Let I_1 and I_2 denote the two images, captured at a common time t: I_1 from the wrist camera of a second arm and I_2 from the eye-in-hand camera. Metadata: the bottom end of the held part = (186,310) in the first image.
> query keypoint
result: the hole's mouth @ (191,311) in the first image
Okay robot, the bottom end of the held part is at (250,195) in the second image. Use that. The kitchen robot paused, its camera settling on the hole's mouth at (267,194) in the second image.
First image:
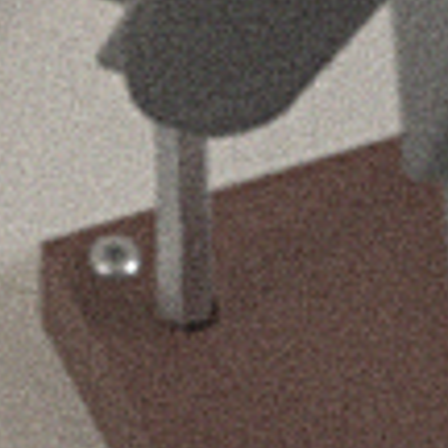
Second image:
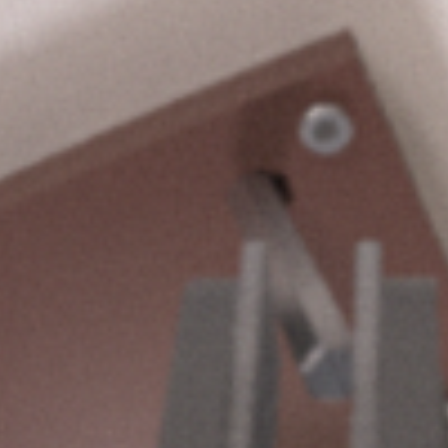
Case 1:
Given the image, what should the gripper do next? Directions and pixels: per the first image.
Tilt the held part's tail end 3 degrees right and 10 degrees closer to the camera, pivoting on its leading end. Turn it 3 degrees counterclockwise, as seen from its tail end. Shift the held part 0.5 mm right and 1.7 mm farther from the camera. Then push it straight in.
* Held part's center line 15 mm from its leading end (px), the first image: (182,171)
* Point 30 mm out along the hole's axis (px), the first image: (199,66)
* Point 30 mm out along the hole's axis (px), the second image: (268,340)
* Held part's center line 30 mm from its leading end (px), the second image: (312,328)
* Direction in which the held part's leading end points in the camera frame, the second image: [-0.27, -0.49, 0.83]
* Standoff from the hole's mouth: 1.8 mm
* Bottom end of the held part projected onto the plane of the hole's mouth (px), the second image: (250,188)
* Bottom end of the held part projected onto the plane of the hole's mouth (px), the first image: (185,324)
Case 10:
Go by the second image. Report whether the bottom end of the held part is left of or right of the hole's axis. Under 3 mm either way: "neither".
neither
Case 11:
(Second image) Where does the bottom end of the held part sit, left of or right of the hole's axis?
Left
